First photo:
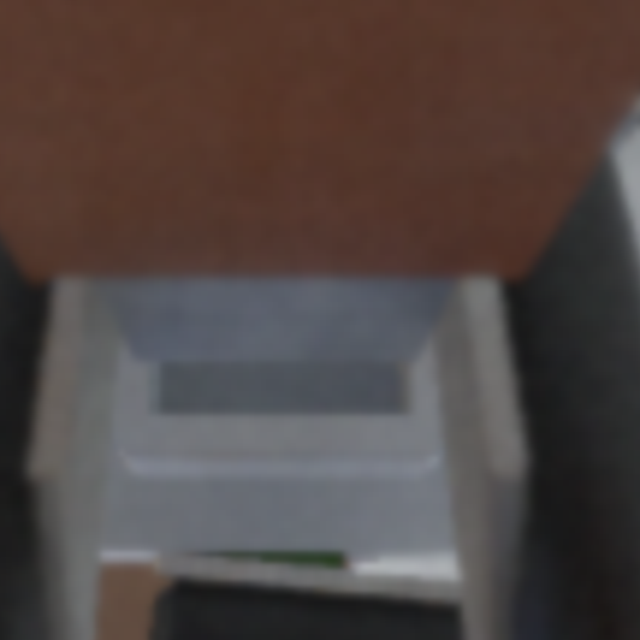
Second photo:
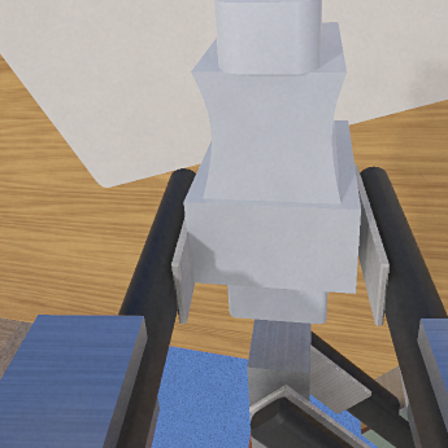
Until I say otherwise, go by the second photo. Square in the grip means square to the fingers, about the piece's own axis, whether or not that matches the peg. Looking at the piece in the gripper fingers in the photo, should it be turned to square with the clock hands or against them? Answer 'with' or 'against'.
against
